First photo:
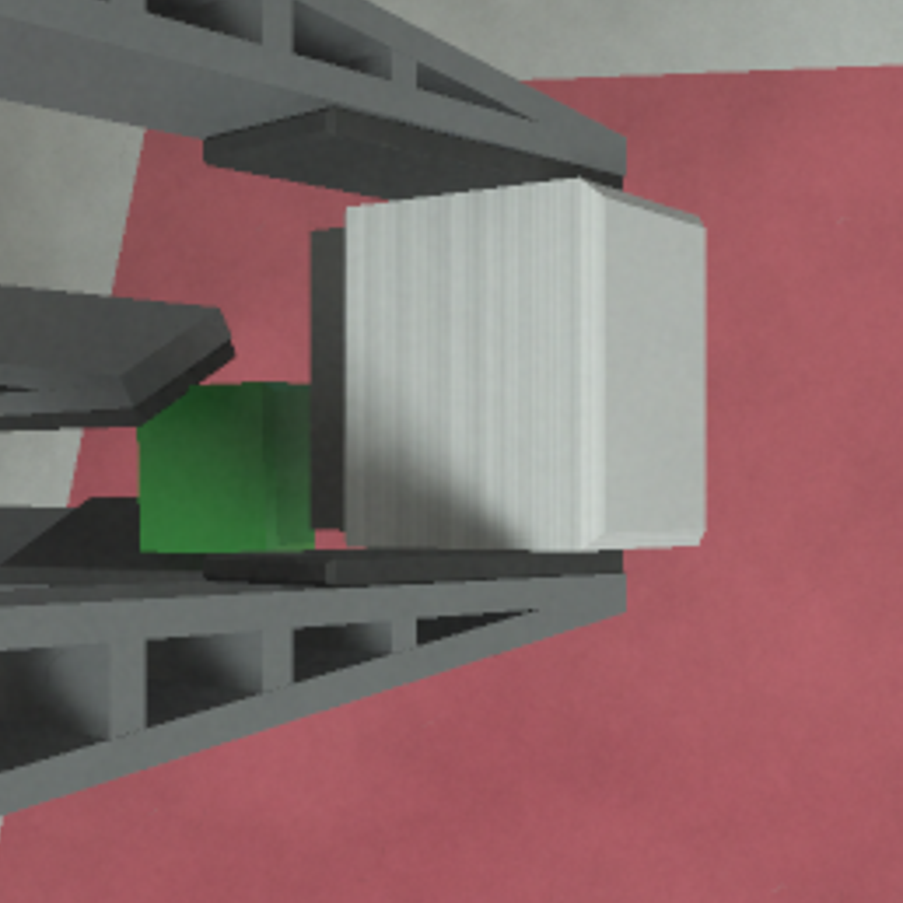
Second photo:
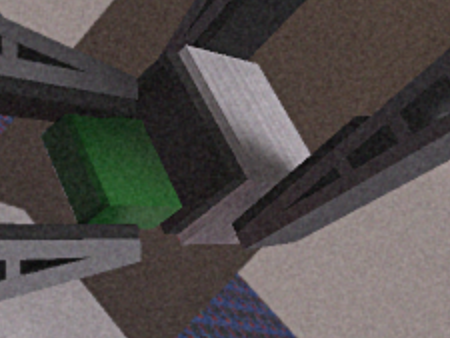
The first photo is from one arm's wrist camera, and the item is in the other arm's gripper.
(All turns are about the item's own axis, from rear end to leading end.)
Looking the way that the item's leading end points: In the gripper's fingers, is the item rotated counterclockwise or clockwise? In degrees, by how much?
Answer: Counterclockwise, 28.9°
